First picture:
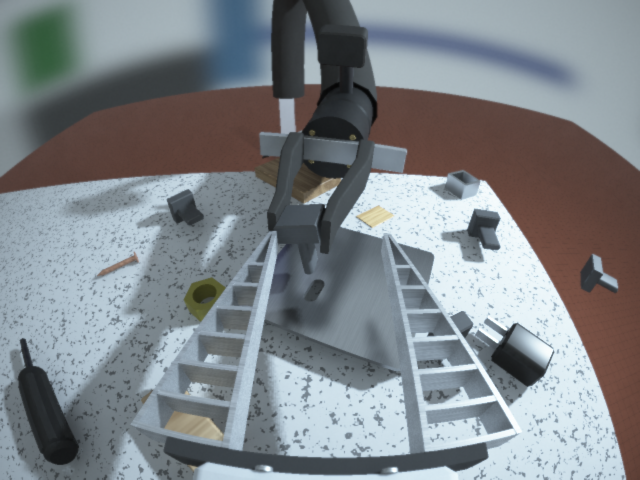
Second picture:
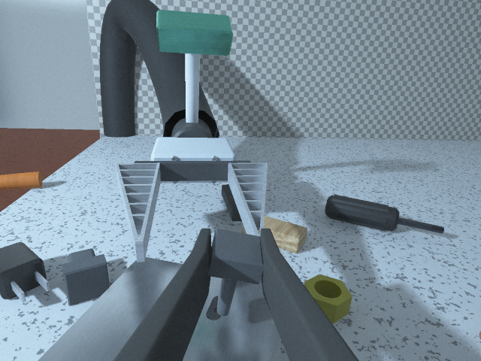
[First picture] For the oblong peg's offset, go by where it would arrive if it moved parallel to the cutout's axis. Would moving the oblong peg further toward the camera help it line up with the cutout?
Yes
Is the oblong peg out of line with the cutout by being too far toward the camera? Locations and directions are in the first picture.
No
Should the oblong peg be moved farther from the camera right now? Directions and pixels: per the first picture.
No
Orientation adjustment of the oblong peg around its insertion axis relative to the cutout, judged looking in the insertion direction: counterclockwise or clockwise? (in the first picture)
clockwise
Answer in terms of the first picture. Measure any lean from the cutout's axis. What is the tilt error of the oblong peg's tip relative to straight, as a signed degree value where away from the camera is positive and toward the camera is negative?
-5°
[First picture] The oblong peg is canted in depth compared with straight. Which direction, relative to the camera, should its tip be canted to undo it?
Away from the camera
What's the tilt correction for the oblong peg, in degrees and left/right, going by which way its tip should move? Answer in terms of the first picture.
9° left
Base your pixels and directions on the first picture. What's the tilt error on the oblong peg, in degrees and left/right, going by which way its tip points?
9° right
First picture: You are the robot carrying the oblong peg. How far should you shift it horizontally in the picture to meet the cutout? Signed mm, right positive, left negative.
+1.3 mm
